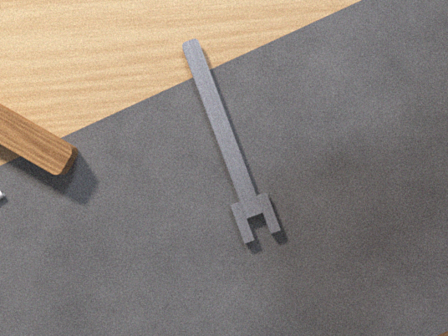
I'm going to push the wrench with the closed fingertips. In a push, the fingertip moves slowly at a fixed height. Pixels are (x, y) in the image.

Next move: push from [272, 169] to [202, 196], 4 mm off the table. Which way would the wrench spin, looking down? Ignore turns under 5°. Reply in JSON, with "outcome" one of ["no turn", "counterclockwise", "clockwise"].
{"outcome": "clockwise"}
